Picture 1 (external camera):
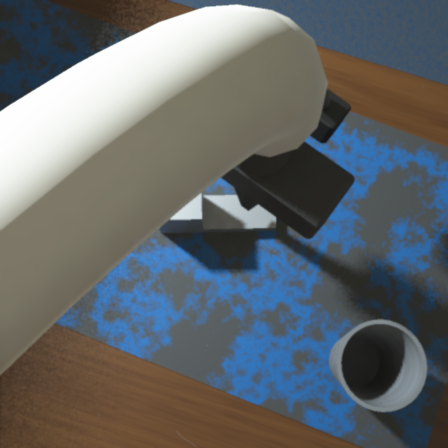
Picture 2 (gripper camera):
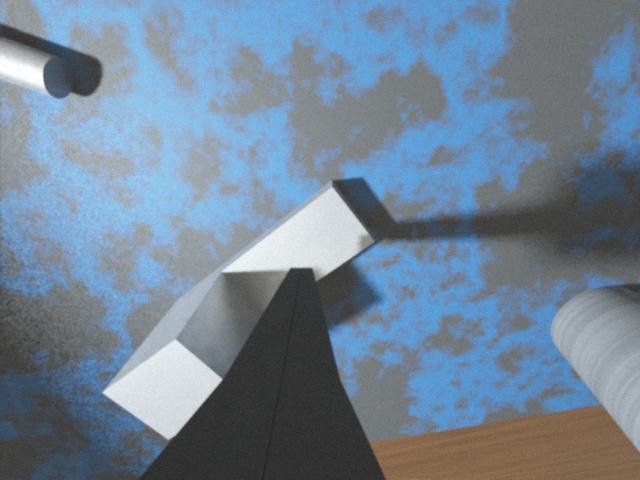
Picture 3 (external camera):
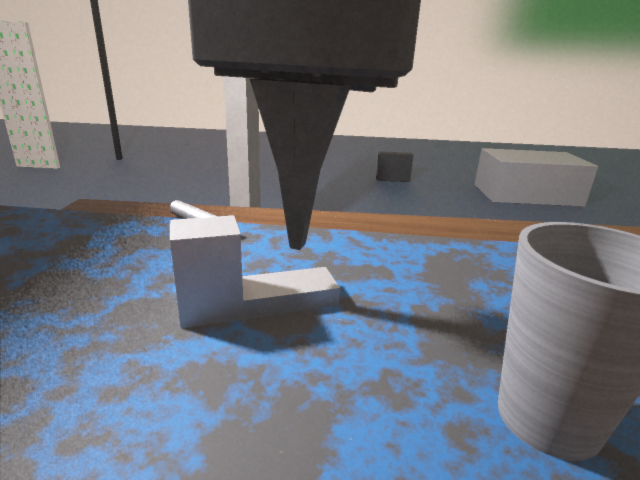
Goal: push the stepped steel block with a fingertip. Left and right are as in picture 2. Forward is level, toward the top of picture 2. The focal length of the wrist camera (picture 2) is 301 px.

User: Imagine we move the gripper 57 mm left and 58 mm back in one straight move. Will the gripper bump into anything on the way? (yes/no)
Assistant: yes

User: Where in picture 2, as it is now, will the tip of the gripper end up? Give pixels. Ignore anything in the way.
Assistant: (189, 377)

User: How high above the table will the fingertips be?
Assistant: 46 mm

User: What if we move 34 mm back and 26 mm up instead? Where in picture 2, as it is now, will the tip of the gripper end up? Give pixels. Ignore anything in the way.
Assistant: (299, 388)

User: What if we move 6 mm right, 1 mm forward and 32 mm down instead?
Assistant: (317, 245)

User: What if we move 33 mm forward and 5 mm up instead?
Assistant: (299, 203)
